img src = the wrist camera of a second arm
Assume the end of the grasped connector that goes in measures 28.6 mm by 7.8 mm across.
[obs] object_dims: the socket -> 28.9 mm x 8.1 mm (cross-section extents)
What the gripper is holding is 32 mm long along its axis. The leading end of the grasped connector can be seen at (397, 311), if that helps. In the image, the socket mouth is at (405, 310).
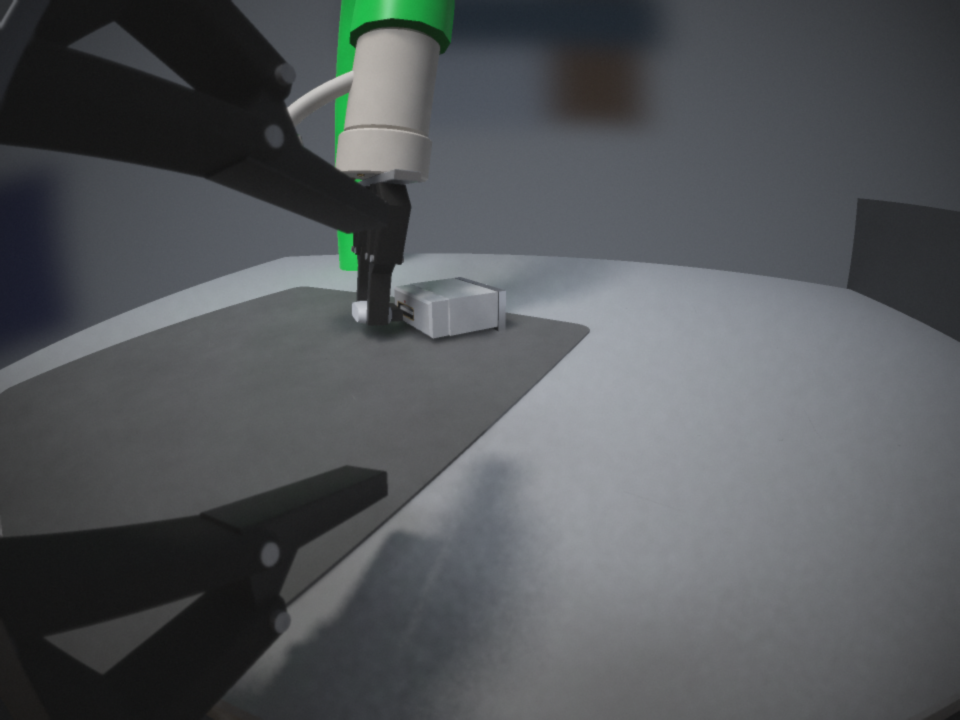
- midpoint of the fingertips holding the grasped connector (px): (371, 317)
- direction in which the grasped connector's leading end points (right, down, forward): [0.89, -0.05, 0.45]
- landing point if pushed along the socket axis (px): (404, 310)
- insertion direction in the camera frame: [0.84, -0.20, 0.51]

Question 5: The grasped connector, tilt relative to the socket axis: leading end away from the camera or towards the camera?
towards

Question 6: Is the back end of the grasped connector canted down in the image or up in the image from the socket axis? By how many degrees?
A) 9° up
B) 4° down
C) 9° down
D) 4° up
A

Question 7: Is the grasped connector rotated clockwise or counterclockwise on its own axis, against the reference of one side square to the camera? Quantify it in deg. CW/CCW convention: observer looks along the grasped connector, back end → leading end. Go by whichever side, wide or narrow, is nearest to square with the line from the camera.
clockwise, 13°
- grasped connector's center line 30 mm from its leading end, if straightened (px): (359, 318)
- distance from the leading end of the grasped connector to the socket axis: 1.1 mm
